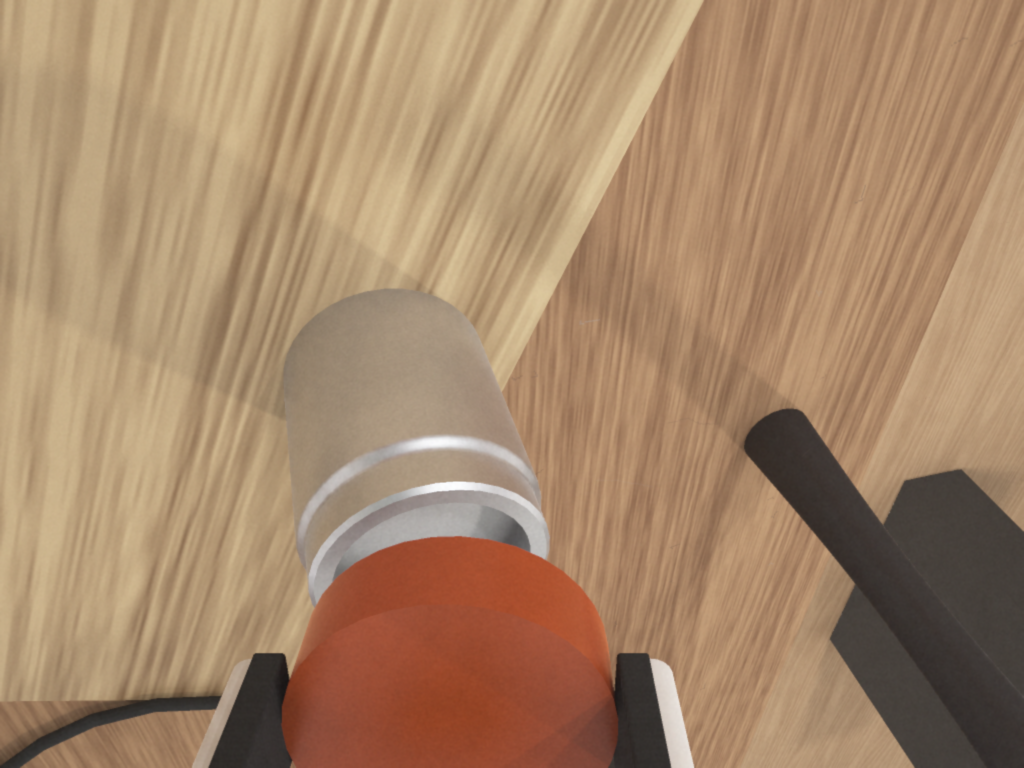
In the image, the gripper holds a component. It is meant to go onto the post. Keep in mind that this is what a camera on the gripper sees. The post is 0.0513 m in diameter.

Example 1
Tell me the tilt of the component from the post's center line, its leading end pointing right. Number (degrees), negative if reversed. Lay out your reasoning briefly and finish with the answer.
Leading end at [457, 657]
10 mm back along its center line: [453, 700]
If it were straight, that would be at [469, 706]
The difference has a component of 14.2 px left
At about 5.86 px/mm, that's 14.2 / 5.86 = 2.4 mm
Its rear end leans asin(2.4 / 10) = 14° that way, so its leading end points right
So: 14
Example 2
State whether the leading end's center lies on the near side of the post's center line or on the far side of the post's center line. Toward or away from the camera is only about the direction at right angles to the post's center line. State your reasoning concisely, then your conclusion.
Leading end at [457, 657], post at [434, 573]
Gap along the axis ≈ 23.4 mm
Pushed straight on, it lands at [433, 558]
Its miss has a component of 15.0 px to the near side
Scale that way ≈ 3.01 px/mm
Offset = 15.0 / 3.01 = 5.0 mm
So: Near side
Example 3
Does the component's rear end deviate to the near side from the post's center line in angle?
Yes
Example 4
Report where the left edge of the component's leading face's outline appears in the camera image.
[311, 672]
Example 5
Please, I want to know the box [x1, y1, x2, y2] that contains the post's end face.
[313, 490, 545, 645]
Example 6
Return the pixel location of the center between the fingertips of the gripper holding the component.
[453, 695]
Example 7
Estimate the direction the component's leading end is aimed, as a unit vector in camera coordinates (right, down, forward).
[0.00, -0.44, 0.90]
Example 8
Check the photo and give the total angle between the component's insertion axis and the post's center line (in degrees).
20
